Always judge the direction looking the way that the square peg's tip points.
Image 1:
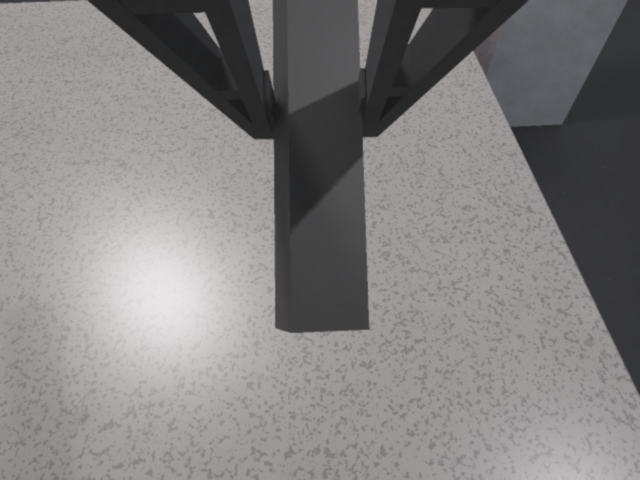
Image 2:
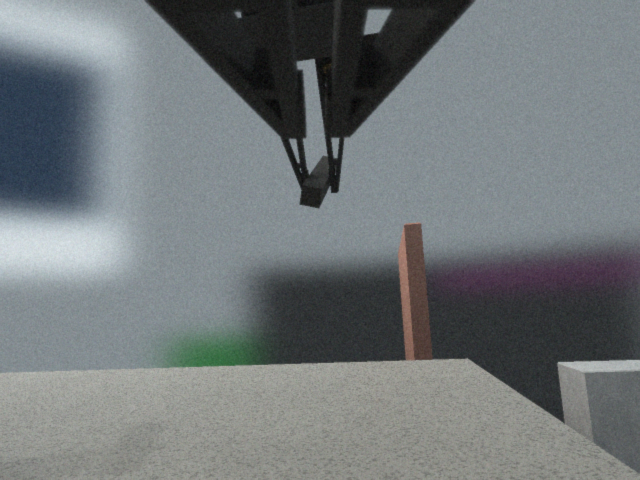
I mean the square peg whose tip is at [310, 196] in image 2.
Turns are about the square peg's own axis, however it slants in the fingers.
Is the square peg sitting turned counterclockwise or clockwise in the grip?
counterclockwise
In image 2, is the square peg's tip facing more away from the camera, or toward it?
toward
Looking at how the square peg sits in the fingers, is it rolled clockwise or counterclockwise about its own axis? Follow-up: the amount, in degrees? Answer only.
counterclockwise, 17°
